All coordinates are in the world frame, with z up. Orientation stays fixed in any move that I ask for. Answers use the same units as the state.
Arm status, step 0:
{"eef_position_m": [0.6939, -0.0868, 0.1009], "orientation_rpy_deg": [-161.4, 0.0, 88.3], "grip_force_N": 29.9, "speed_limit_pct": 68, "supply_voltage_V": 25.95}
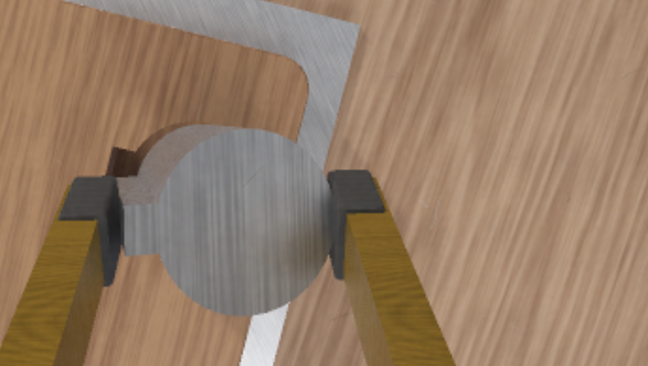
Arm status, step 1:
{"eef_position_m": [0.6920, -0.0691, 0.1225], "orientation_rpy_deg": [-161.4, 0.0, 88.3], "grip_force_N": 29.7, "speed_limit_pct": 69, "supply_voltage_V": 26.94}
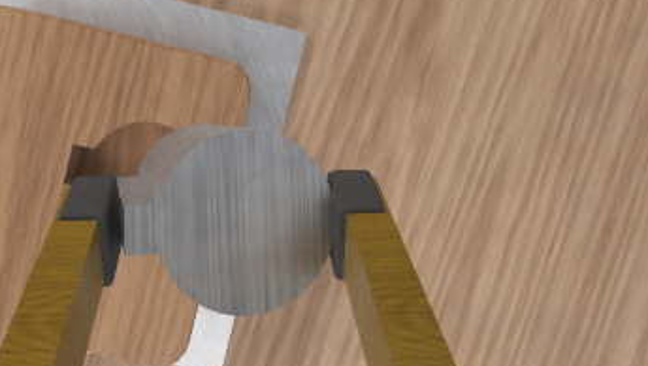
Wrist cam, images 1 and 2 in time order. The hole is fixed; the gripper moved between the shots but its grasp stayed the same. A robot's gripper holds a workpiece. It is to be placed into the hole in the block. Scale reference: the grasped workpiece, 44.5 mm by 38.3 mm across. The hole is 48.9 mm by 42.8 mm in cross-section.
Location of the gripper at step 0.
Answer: [0.6939, -0.0868, 0.1009]
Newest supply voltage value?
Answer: 26.94 V
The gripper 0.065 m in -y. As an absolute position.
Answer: [0.6920, -0.1341, 0.1225]
